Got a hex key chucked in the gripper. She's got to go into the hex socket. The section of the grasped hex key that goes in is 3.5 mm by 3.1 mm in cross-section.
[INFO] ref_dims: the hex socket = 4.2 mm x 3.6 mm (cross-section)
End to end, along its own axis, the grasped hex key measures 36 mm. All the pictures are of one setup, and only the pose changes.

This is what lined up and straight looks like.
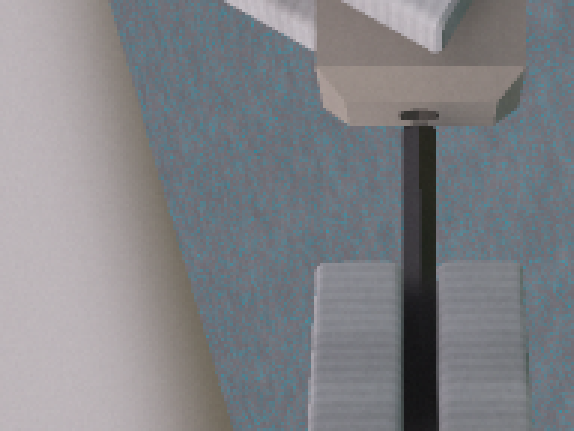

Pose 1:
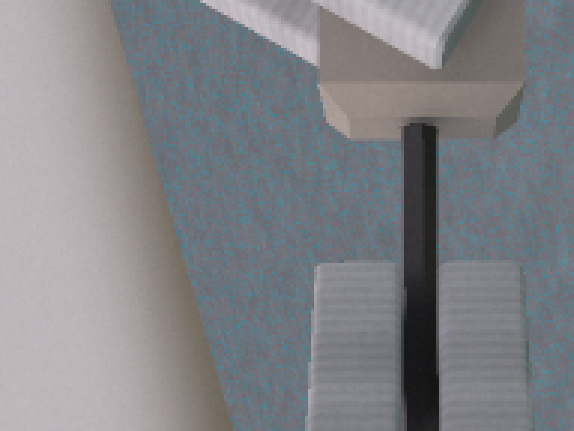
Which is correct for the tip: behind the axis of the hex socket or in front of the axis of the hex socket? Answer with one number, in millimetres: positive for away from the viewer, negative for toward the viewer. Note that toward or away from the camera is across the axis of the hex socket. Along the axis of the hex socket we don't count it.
-3.8
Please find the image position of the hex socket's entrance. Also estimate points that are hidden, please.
(419, 130)
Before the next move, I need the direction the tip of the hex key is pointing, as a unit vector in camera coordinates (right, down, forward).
[-0.01, -0.99, 0.12]

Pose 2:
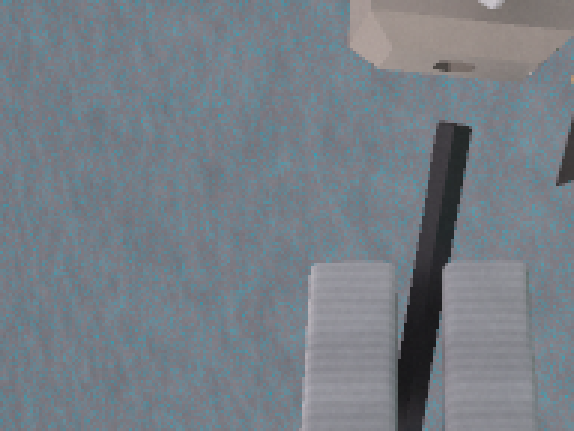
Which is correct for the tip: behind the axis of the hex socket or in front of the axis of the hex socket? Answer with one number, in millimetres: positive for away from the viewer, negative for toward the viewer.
-2.3
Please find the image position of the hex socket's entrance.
(455, 67)
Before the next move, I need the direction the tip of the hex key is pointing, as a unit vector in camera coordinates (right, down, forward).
[0.17, -0.98, -0.06]

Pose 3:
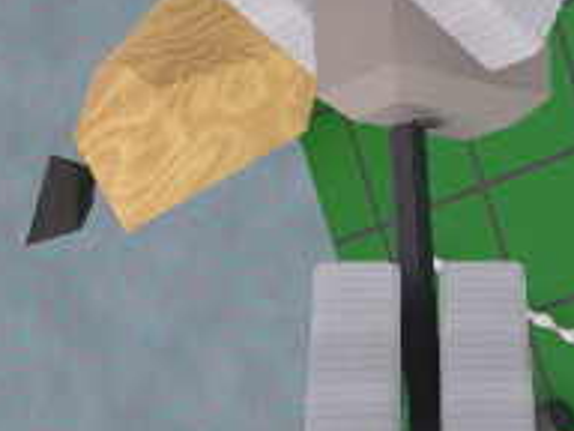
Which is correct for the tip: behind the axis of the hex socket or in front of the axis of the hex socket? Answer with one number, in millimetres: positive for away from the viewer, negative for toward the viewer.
-5.3
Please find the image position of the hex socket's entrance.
(429, 123)
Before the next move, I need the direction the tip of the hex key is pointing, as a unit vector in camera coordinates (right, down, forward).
[-0.07, -0.99, 0.11]

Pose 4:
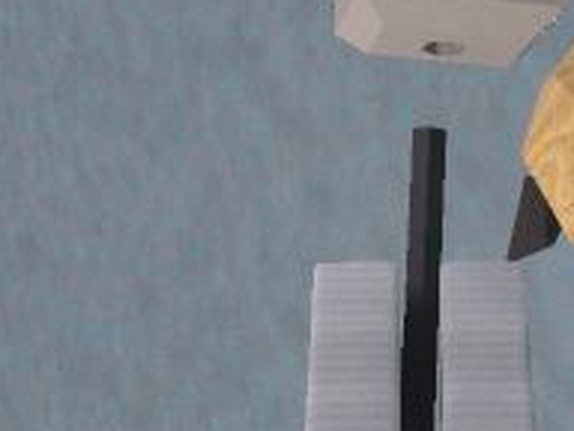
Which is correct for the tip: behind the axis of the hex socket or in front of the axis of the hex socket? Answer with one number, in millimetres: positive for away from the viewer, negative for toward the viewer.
2.6
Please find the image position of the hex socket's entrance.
(443, 48)
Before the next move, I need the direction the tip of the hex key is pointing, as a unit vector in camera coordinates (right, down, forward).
[0.03, -0.98, 0.21]

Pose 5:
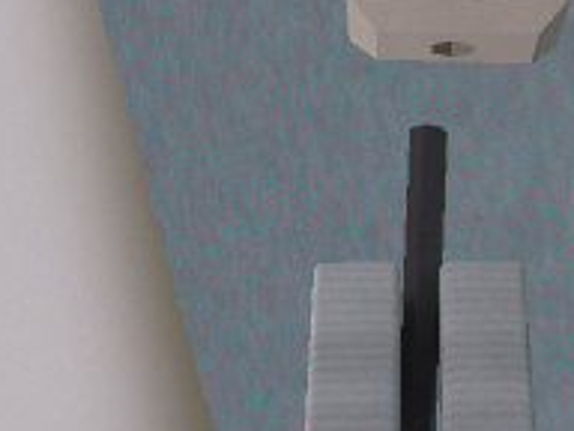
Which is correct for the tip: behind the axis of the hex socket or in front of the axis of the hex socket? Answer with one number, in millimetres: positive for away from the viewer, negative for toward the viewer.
9.9
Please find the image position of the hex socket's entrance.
(452, 49)
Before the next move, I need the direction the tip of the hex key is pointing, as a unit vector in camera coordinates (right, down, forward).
[0.03, -0.99, 0.16]

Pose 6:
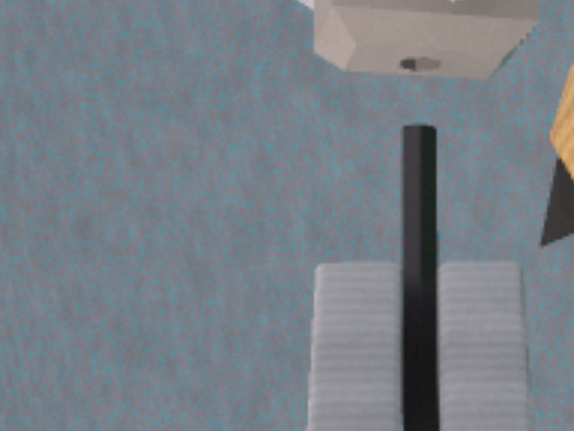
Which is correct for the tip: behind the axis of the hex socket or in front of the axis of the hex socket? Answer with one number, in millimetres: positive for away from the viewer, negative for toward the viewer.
1.0
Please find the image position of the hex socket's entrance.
(420, 64)
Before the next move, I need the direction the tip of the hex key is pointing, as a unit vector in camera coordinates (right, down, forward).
[-0.01, -0.99, 0.16]

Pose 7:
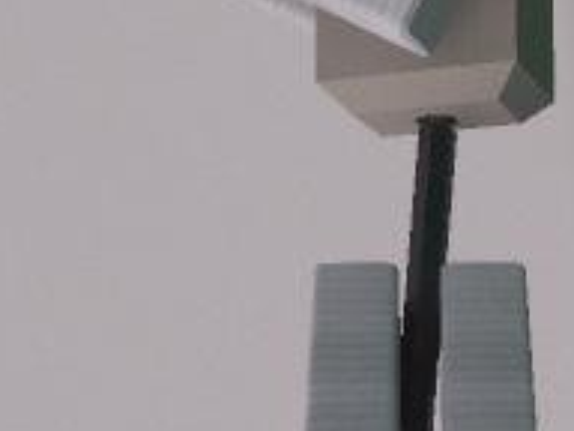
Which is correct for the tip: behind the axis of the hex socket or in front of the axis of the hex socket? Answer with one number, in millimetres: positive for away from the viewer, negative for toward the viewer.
1.3
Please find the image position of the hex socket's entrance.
(436, 121)
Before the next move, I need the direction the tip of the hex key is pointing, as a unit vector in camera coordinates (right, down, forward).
[0.07, -0.99, 0.14]
